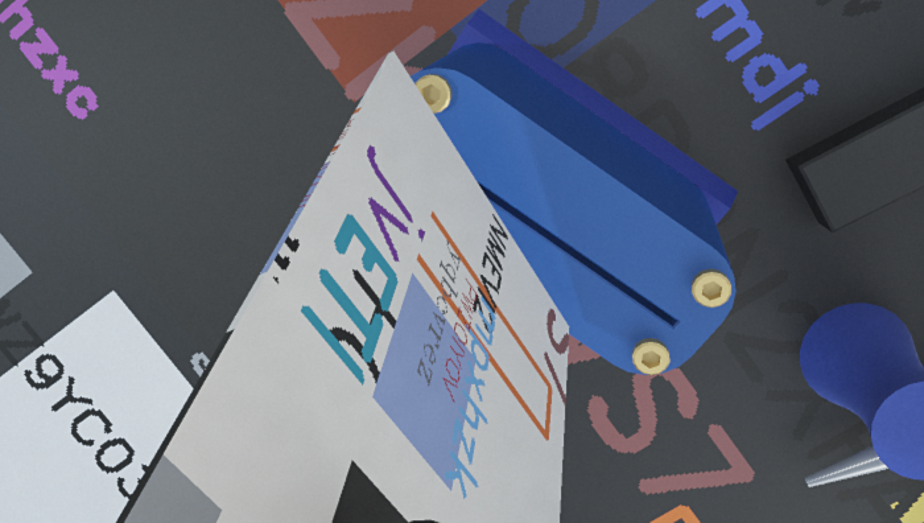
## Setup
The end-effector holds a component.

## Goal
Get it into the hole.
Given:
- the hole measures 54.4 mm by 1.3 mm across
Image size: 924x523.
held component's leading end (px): (487, 202)
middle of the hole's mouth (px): (542, 231)
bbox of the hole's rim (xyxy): [409, 138, 672, 323]
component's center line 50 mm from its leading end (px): (426, 478)
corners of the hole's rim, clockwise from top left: (413, 138), (672, 318), (667, 323), (409, 144)
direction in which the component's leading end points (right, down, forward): [0.13, -0.55, 0.83]
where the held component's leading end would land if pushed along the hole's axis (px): (498, 183)
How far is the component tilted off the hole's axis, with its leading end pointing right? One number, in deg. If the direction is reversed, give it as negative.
-7.0
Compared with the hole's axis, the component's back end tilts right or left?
right
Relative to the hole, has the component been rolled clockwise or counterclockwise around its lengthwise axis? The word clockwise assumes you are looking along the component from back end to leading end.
clockwise
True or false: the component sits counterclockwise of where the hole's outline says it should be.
False.
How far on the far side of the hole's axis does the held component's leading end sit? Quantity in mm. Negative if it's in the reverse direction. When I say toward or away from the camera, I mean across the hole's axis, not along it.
-5.1
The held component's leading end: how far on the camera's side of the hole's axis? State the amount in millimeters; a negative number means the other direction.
5.1
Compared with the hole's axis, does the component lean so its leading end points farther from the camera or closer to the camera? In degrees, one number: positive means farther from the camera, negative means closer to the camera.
-14.0
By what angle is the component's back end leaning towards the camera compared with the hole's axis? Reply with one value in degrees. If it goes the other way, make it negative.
-14.0
